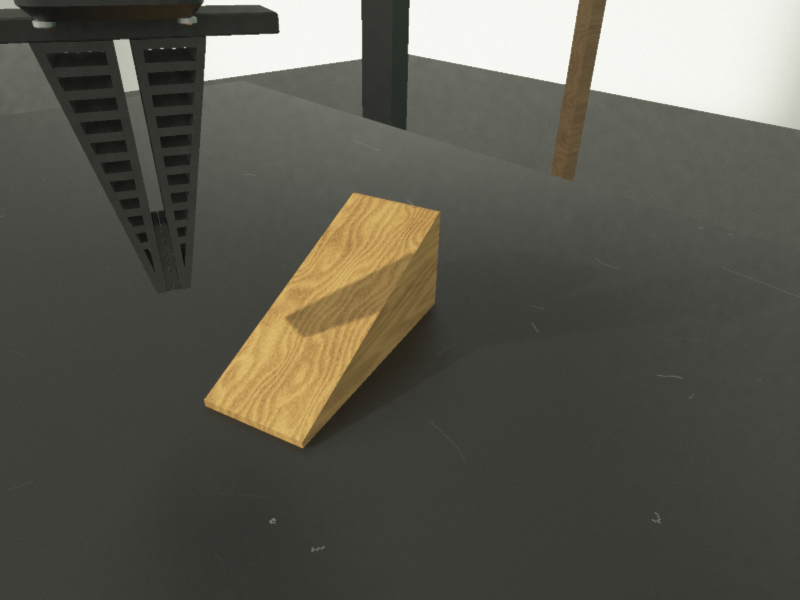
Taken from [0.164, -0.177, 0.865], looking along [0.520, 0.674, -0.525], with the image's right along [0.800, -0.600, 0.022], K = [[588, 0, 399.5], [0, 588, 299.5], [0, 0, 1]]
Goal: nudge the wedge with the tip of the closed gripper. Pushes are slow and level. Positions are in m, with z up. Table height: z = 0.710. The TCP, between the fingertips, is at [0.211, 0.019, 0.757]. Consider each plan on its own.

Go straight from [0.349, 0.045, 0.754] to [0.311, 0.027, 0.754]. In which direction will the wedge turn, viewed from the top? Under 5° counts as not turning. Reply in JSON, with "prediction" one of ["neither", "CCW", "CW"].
{"prediction": "neither"}

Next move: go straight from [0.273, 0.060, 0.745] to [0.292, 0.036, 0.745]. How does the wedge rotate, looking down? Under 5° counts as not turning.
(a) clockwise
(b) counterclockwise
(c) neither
a

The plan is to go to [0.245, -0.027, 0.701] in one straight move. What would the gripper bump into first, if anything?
The wedge

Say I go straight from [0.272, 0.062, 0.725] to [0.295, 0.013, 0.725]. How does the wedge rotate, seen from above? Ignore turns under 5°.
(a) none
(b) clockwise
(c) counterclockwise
b

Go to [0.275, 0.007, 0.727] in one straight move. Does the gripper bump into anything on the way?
Yes

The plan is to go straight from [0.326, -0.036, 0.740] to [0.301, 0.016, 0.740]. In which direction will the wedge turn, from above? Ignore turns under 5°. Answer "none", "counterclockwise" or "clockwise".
counterclockwise

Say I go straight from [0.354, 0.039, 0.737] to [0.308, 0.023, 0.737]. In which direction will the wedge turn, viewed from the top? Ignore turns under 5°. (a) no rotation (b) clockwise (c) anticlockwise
a

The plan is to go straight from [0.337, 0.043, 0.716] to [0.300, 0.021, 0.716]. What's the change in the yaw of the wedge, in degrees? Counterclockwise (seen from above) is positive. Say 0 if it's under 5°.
0

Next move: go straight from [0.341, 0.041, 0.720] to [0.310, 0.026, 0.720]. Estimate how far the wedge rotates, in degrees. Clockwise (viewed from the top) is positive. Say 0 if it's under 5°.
0
